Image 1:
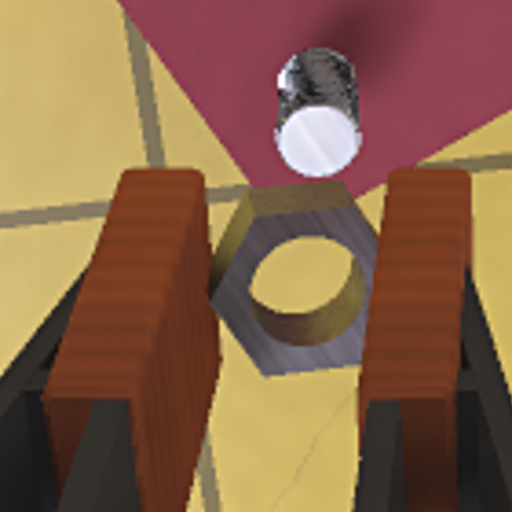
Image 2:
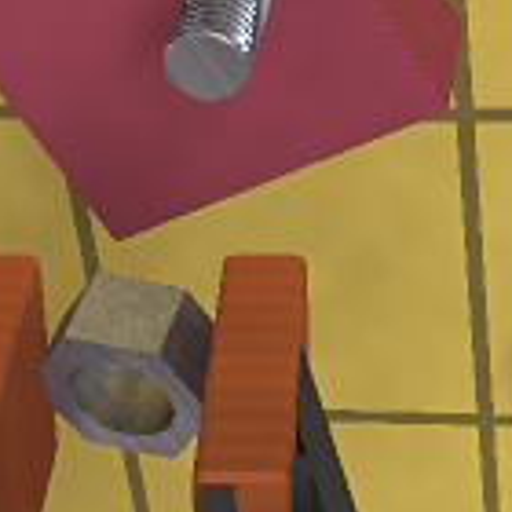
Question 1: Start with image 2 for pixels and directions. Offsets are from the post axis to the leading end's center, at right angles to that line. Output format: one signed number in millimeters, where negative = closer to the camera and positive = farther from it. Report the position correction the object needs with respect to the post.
-3.8

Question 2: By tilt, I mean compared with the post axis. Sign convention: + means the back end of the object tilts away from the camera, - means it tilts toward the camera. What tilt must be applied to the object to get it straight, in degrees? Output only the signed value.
-10

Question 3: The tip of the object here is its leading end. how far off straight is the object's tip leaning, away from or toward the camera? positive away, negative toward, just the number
-10°

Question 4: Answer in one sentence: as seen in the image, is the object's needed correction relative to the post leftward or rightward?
Its needed correction is leftward.

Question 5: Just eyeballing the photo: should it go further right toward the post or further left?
It should go further left.

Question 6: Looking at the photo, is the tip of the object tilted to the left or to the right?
To the right.
